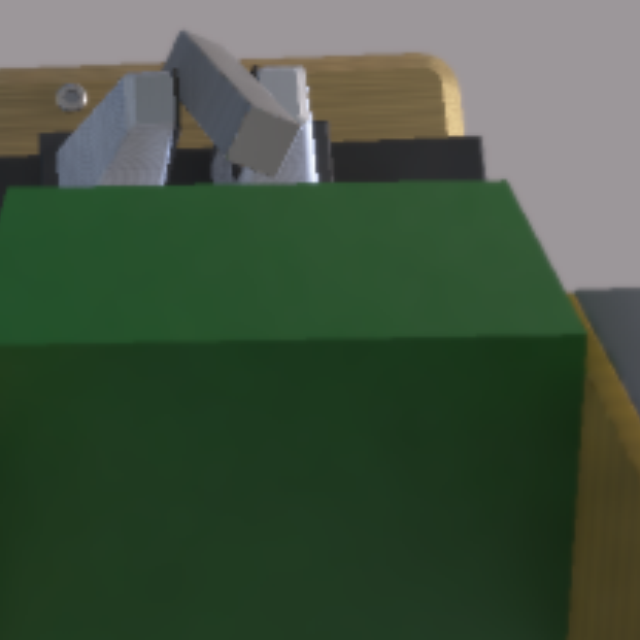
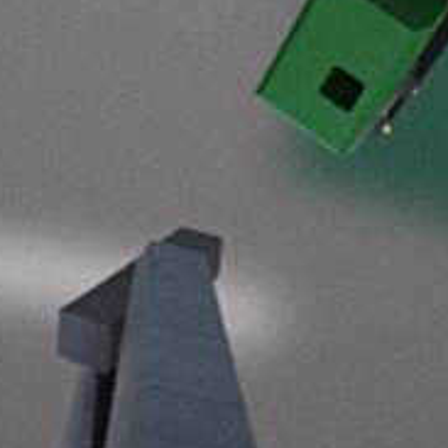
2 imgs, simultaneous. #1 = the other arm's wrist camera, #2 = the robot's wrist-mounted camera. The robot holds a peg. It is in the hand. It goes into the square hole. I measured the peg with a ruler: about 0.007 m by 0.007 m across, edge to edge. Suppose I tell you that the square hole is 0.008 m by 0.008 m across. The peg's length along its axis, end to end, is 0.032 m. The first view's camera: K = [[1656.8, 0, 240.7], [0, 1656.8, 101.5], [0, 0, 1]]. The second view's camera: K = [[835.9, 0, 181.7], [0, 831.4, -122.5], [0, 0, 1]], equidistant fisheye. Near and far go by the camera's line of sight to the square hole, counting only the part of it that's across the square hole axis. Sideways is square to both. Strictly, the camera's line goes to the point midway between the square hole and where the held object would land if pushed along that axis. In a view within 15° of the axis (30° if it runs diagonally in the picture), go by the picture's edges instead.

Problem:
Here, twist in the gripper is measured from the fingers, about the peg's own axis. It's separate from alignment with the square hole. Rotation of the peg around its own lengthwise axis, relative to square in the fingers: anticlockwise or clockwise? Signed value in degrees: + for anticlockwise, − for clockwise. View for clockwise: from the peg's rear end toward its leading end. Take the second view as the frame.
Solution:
+27
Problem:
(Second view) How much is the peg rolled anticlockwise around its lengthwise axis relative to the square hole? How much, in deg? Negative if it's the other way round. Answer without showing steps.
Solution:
+27
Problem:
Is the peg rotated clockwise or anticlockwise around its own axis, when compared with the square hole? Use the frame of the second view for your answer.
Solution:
anticlockwise
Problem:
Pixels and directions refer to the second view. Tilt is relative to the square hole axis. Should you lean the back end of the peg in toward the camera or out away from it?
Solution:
away
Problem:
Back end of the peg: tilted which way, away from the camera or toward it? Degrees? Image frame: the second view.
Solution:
Toward the camera, 14°
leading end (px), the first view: [263, 142]
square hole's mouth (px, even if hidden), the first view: [297, 363]
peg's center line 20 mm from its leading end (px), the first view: [216, 88]
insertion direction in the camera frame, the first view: [0.03, 0.31, -0.95]
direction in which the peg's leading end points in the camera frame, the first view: [0.28, 0.31, -0.91]
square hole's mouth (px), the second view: [341, 88]
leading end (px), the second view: [199, 252]
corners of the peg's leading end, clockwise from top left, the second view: [179, 225], [223, 236], [218, 279], [175, 267]
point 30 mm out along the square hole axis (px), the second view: [276, 155]
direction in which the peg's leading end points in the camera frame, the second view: [0.44, 0.05, 0.90]
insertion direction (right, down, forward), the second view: [0.53, -0.18, 0.83]
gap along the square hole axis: 59.6 mm
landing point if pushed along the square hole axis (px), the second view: [351, 95]
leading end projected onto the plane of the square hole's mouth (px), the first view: [298, 390]
